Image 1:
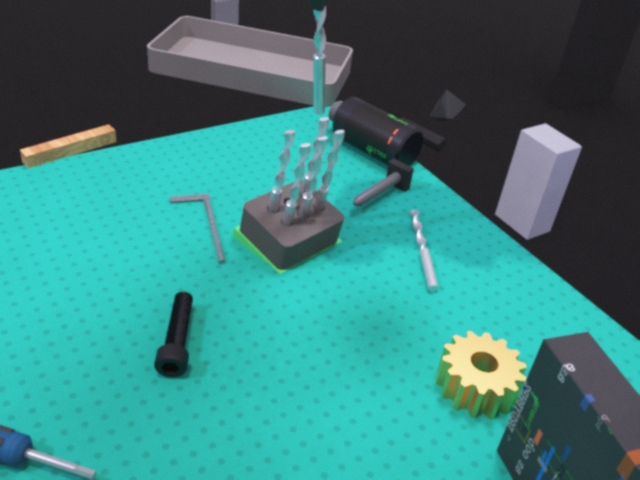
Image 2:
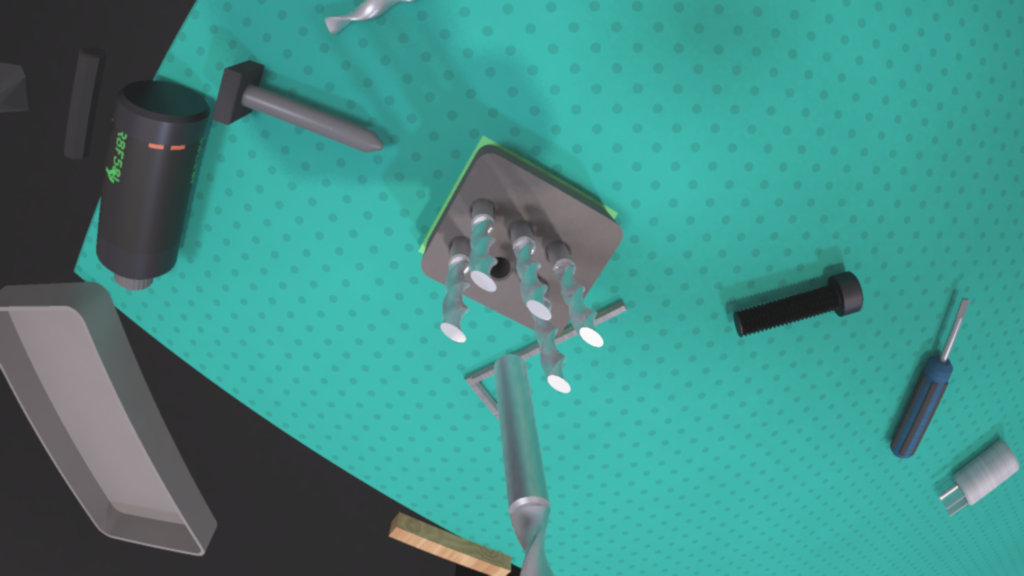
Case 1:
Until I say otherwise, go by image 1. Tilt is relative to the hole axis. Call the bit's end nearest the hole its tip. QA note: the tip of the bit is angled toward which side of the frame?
Right
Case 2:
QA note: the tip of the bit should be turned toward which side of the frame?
Left
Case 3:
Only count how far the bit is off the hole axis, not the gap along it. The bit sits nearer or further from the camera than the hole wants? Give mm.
Nearer, 1 mm.
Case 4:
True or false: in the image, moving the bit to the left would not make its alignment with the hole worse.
True
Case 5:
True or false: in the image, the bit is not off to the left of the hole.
True
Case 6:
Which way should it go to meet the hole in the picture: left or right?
Left
